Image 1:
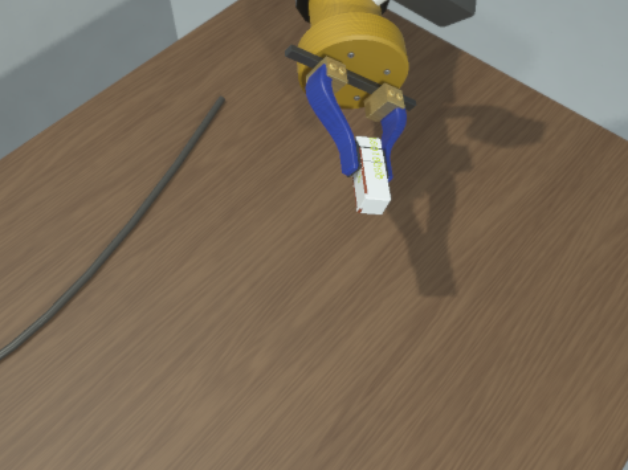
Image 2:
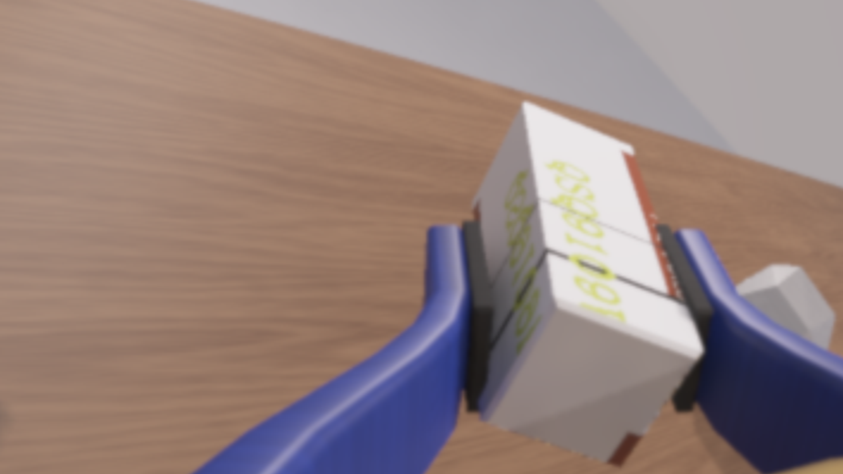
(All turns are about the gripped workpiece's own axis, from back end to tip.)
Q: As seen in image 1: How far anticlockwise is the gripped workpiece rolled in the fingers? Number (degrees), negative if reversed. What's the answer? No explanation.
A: +21
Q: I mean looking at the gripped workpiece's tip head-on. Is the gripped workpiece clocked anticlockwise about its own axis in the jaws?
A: yes
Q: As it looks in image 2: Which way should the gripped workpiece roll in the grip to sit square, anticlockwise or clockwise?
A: anticlockwise
